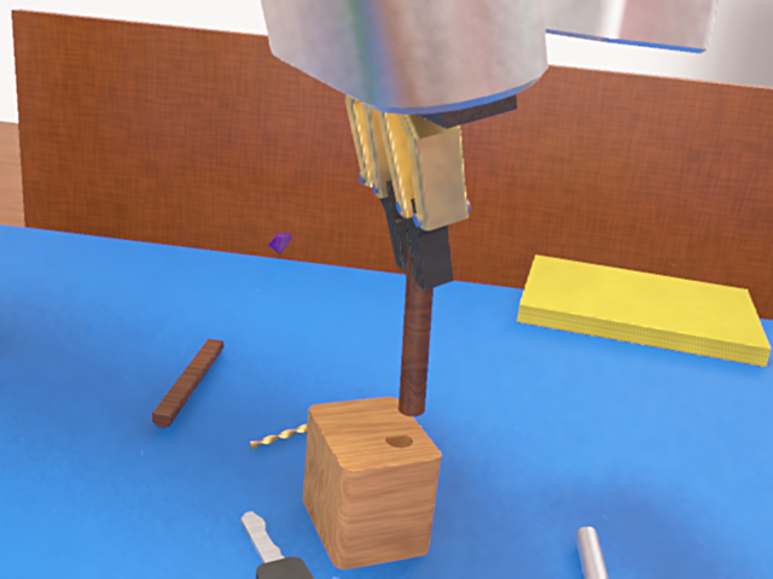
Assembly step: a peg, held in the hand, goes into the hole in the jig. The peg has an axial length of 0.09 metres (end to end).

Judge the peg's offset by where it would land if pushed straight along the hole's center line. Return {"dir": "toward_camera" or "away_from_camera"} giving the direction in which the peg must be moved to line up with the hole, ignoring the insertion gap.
{"dir": "toward_camera"}
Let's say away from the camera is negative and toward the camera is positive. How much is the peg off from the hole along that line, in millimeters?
-2 mm
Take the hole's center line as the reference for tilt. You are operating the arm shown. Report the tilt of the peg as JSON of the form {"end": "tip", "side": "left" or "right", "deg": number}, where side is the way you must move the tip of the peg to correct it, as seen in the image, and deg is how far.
{"end": "tip", "side": "left", "deg": 3}
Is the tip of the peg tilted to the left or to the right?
The tip is tilted to the right.
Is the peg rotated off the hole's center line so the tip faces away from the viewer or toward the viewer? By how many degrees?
toward, 2°
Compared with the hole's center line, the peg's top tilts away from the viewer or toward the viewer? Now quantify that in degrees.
away, 2°
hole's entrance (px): [398, 440]
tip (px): [411, 411]
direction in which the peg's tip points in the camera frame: [-0.05, 0.94, 0.33]
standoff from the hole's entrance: 13 mm
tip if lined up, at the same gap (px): [402, 412]
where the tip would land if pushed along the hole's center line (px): [408, 439]
